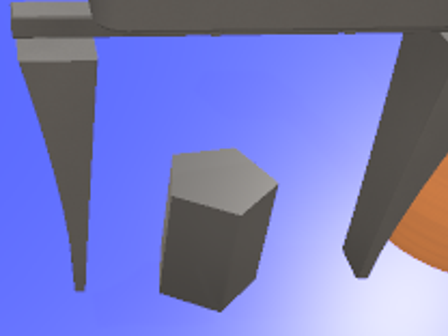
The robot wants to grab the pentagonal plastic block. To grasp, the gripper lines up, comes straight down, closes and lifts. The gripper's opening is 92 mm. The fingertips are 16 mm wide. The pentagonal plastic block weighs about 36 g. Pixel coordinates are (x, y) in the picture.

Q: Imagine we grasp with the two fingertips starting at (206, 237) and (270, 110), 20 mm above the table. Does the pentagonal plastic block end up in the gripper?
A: No
